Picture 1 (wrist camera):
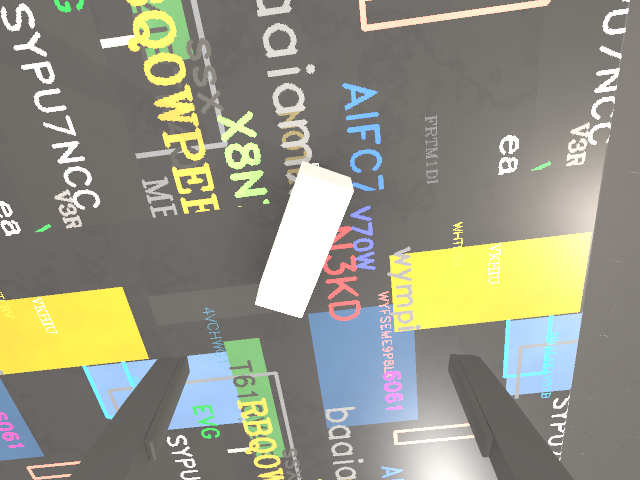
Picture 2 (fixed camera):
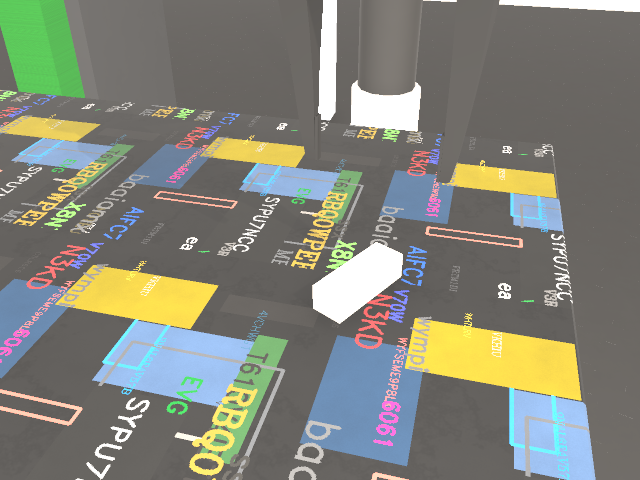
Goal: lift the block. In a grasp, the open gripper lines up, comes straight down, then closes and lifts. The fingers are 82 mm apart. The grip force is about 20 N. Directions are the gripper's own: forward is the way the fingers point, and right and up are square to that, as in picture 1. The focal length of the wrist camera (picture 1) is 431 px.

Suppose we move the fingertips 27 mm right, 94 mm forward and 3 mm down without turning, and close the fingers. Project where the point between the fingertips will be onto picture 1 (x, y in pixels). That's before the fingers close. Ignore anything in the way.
(369, 242)

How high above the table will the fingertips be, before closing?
11 mm

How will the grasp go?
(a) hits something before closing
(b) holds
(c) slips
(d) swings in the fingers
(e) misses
a
